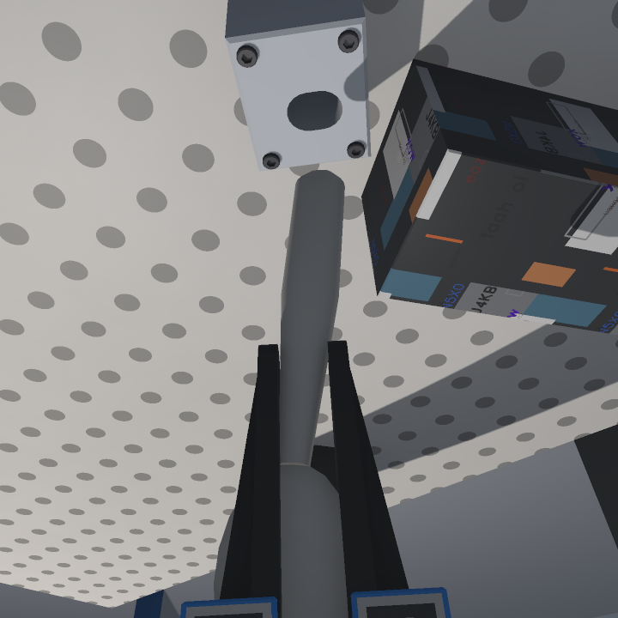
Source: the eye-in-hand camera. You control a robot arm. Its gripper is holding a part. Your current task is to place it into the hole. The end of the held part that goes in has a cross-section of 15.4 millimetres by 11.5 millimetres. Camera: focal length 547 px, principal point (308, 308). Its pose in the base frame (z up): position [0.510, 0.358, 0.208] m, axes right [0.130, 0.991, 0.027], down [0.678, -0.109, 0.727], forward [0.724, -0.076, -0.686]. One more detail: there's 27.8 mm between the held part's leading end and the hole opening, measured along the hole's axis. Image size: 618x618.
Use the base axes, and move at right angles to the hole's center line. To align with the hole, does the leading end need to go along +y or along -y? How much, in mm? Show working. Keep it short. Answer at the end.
Move right ≈ -0.1 mm, along [0.04, 1.00, -0.01]
Move farther from the camera ≈ -4.6 mm, along [0.99, -0.04, -0.15]
y: -0.1 × 1.0 + -4.6 × -0.04 = 0.1 mm
Answer: 0.1 mm +y
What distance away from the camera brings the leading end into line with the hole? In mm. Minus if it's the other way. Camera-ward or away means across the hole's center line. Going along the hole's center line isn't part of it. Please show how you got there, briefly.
Leading end at (320, 178), hole at (314, 111)
Gap along the axis ≈ 27.8 mm
Pushed straight in, it lands at (316, 123)
Its miss has a component of 11.6 px farther from the camera
Scale that way ≈ 2.54 px/mm
Offset = 11.6 / 2.54 = 4.6 mm
Answer: -4.6
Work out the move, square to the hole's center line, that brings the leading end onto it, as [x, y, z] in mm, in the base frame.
[-4.5, 0.1, 0.7]
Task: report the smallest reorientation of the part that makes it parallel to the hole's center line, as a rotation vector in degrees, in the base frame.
[-7, 1, 1]
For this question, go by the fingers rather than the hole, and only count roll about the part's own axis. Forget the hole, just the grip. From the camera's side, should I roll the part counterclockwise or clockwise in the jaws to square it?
clockwise
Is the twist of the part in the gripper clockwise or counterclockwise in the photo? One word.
counterclockwise
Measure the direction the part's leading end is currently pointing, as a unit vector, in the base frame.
[-0.13, 0.12, -0.98]
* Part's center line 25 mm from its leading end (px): (315, 238)
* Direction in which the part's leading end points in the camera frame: [0.08, -0.82, 0.57]
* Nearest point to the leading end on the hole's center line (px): (319, 167)
